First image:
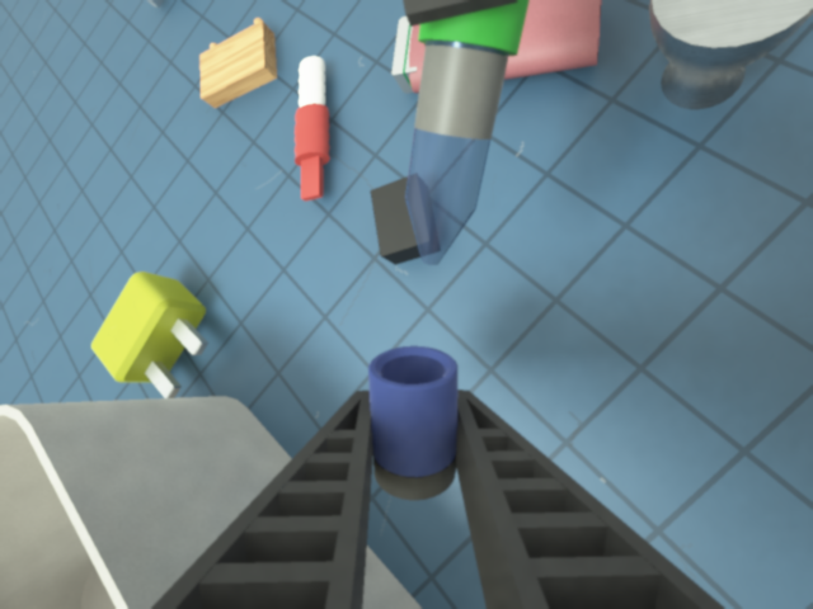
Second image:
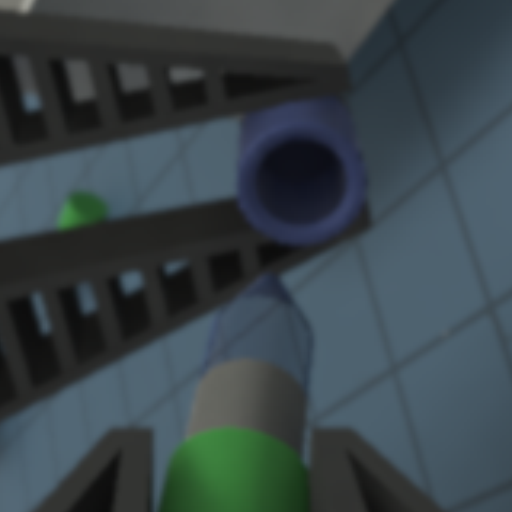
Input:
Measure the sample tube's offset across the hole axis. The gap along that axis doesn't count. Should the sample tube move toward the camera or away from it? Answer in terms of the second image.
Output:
toward
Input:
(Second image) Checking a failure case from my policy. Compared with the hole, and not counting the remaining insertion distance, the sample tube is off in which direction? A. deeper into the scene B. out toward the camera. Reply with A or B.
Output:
A
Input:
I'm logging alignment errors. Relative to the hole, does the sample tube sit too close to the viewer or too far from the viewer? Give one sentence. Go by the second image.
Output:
It sits too far from the viewer.
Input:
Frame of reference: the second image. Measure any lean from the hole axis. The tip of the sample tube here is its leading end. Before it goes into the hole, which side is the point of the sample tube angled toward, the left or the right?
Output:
It's angled toward the right.
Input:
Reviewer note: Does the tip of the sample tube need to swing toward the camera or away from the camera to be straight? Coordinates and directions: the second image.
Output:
The tip needs to swing 10° away from the camera.
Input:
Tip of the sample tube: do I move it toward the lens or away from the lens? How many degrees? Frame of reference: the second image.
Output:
Away from the lens, 10°
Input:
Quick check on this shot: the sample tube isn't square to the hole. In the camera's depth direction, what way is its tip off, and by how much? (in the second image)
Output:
Toward the camera, 10°
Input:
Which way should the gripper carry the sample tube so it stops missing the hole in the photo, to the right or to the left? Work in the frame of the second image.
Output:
It should carry it to the right.
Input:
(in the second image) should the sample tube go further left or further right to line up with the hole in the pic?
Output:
further right
